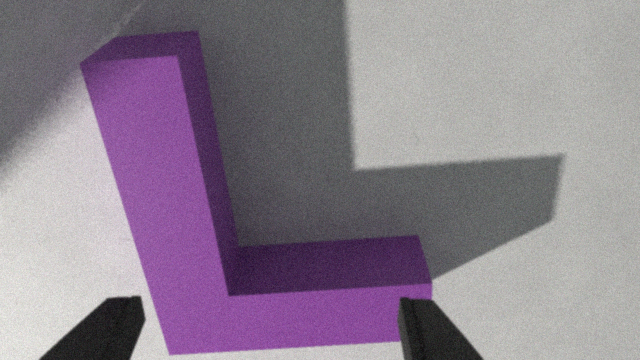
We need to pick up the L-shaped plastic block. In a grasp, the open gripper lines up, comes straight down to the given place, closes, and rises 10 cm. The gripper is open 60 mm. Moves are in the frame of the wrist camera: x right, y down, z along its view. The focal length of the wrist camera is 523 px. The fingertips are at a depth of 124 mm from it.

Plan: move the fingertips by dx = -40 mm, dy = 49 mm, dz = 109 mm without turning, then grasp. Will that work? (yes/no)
no

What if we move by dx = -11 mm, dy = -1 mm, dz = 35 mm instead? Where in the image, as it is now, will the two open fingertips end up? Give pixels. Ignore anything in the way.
[145, 277] and [343, 278]

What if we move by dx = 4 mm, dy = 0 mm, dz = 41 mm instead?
[200, 275] and [391, 276]

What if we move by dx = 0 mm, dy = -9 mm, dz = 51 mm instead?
[195, 243] and [375, 244]
